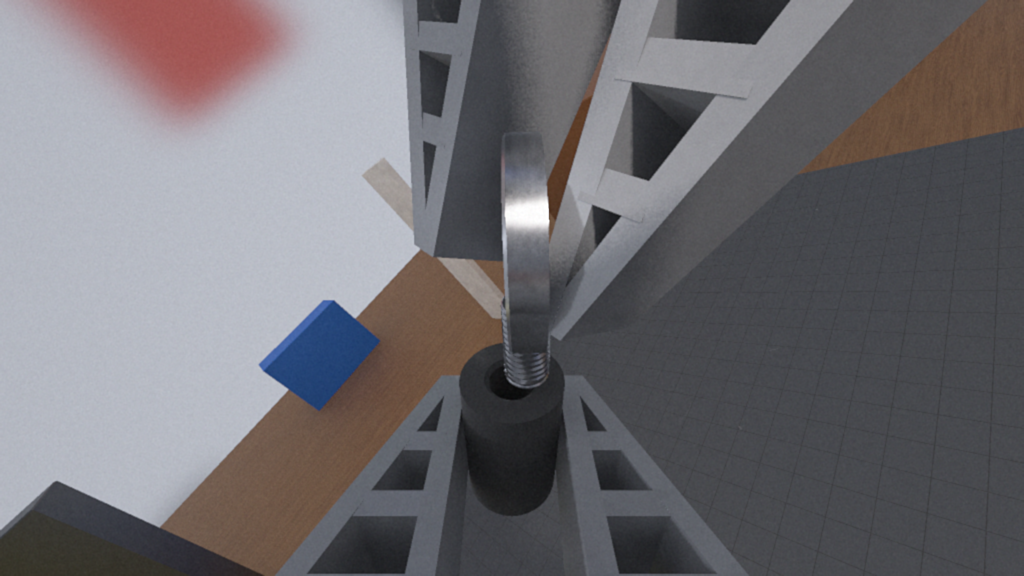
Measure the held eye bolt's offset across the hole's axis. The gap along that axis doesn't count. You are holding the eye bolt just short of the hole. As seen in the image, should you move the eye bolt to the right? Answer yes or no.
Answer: No
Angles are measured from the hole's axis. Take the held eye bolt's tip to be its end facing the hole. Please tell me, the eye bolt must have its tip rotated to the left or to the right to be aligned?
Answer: To the left.
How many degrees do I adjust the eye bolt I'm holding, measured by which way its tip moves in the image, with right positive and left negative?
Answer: -2°
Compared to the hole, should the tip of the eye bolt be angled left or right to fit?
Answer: Left.
